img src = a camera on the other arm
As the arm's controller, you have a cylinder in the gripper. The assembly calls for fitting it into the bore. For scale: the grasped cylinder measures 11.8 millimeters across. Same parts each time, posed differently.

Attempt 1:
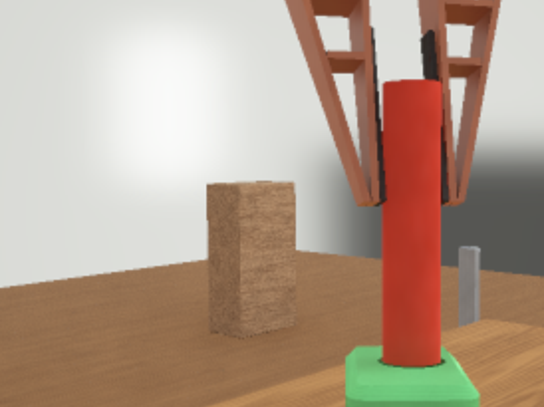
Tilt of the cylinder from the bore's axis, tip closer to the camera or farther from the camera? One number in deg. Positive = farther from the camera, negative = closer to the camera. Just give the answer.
0
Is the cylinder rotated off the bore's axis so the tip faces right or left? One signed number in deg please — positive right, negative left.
0
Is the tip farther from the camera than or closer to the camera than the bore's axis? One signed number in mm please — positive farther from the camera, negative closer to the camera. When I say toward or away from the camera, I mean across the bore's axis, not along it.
0.0

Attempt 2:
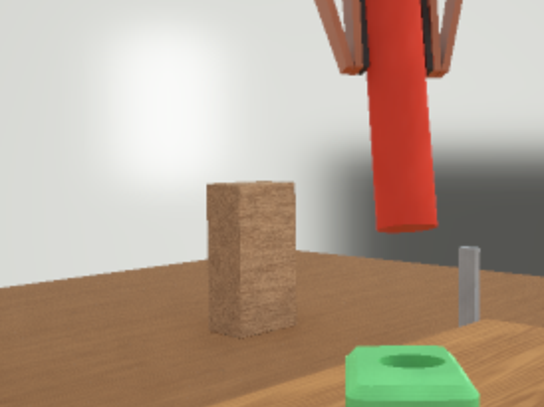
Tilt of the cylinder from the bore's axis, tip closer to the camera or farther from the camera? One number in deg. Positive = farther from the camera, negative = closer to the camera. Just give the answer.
-10
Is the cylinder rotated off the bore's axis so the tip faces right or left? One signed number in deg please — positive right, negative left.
4
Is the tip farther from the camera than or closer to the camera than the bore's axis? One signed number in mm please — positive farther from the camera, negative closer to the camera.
-5.5

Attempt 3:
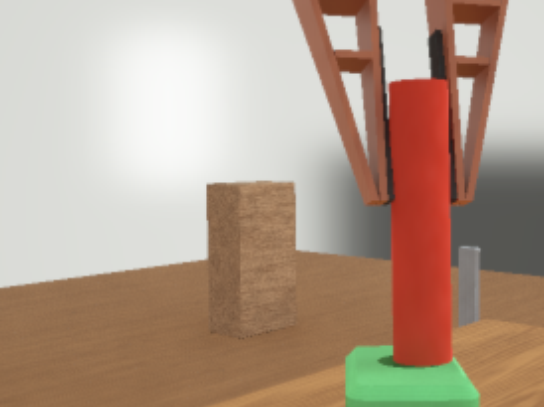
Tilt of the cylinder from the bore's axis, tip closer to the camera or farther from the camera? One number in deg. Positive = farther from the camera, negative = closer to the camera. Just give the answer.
1
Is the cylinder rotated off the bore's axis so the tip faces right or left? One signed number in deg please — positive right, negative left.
1
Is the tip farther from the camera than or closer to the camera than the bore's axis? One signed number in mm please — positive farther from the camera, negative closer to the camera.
0.3

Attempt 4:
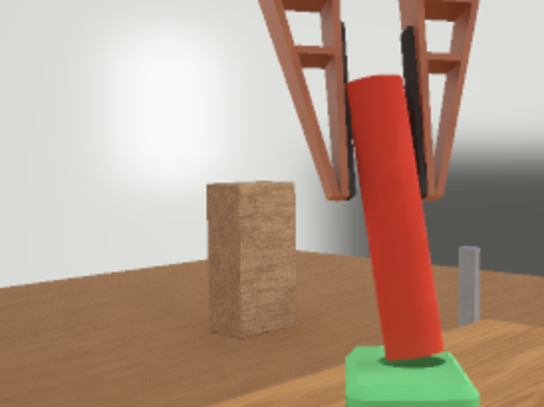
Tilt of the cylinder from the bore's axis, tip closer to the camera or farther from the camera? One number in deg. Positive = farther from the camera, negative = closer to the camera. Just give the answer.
-4
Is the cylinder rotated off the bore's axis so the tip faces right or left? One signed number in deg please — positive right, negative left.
9
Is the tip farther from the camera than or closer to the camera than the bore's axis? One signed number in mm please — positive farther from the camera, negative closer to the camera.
-1.6

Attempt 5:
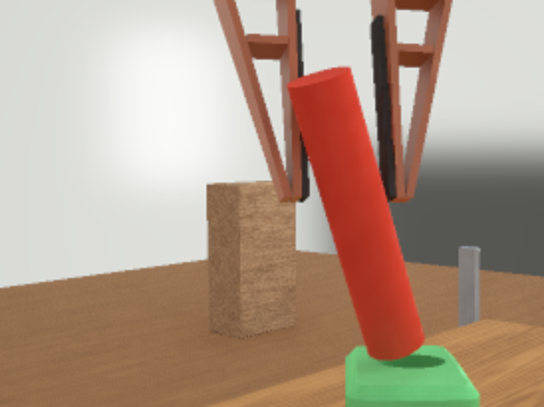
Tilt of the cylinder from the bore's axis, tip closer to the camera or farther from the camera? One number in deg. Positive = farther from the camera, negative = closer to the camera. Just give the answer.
19
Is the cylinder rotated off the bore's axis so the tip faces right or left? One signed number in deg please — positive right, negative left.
14
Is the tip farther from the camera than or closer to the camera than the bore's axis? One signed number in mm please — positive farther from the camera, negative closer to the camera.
-1.5

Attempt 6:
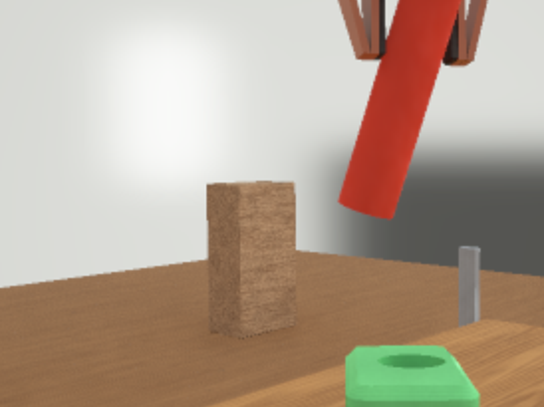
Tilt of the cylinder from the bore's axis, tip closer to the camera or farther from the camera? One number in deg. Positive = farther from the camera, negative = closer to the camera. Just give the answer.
8
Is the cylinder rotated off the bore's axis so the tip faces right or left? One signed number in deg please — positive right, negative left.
-17
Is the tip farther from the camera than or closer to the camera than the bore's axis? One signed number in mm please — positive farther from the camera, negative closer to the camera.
3.6

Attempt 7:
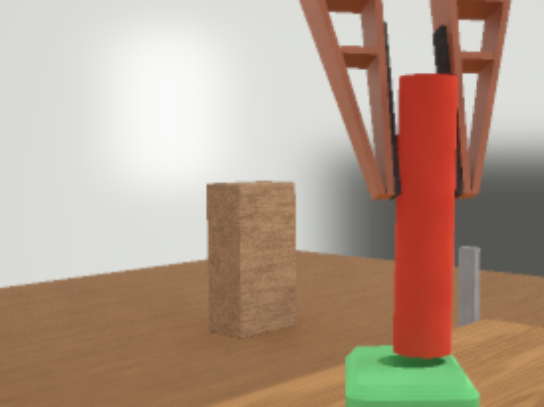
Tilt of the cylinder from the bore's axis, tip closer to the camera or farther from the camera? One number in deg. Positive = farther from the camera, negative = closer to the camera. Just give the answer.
1
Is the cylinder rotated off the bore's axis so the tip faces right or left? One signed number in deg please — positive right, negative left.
-1
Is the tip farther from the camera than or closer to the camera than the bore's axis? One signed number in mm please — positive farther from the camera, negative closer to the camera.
2.0

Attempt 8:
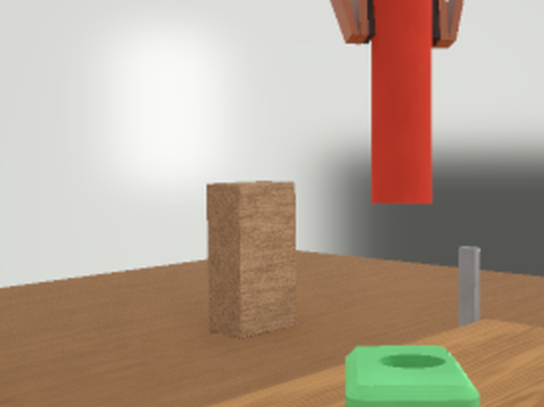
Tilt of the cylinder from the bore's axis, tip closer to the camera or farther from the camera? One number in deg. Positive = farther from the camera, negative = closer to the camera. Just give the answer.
0
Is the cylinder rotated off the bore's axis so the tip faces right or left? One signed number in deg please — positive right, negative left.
0
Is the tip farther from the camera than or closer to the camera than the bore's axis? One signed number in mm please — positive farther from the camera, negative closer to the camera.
-4.1
